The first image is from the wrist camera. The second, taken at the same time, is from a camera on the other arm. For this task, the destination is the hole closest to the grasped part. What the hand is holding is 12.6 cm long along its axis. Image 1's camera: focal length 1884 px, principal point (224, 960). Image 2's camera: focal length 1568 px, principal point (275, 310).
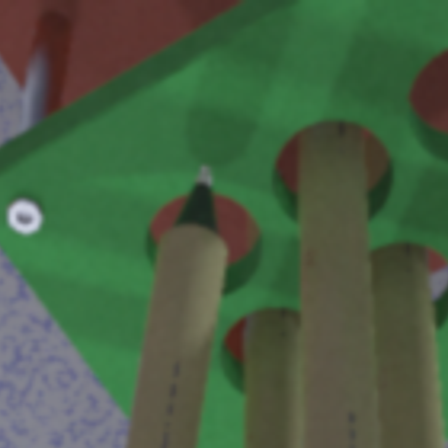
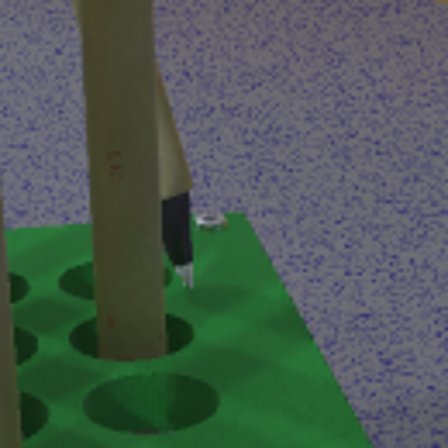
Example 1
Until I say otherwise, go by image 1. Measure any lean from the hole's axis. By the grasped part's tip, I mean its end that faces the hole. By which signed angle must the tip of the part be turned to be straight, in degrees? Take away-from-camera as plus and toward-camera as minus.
+19°

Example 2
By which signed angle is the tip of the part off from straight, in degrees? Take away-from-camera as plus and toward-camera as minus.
-19°

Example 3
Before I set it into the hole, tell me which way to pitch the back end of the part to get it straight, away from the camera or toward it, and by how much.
Toward the camera by 19°

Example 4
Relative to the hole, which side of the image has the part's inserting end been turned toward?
Right

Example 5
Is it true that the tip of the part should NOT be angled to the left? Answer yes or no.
no

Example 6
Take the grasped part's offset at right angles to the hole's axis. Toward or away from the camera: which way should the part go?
Away from the camera

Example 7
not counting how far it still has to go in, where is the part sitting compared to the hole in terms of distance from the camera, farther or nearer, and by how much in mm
nearer, 10 mm
